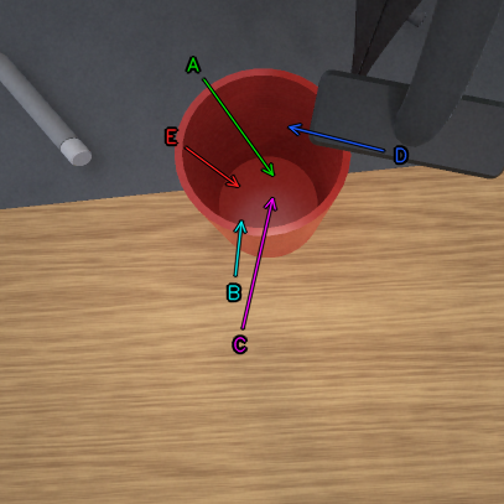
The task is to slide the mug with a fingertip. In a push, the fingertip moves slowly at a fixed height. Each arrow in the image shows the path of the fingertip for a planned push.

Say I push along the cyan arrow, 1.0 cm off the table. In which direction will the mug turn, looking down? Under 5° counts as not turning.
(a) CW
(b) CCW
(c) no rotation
a
